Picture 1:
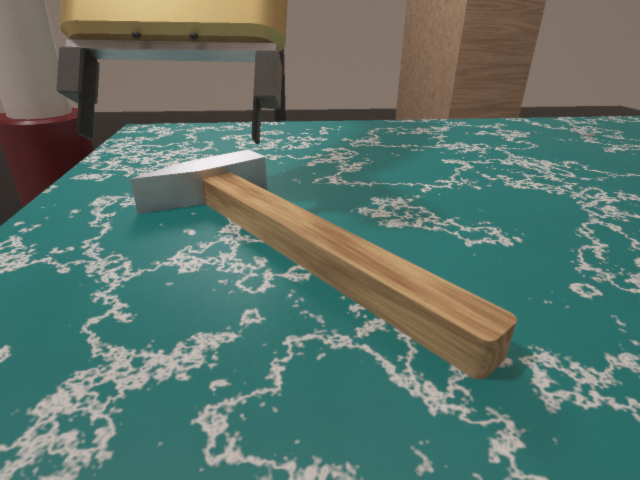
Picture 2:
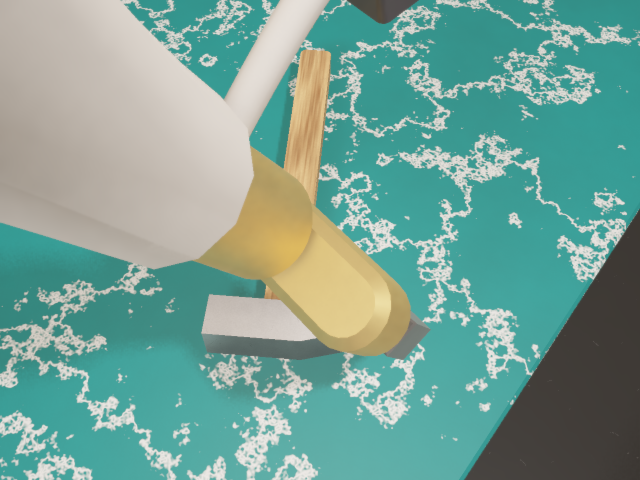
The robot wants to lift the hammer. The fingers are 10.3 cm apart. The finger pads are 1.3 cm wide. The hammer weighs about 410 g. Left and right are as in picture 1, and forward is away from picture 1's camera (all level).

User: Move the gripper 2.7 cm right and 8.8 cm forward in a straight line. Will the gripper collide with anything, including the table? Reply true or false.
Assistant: false
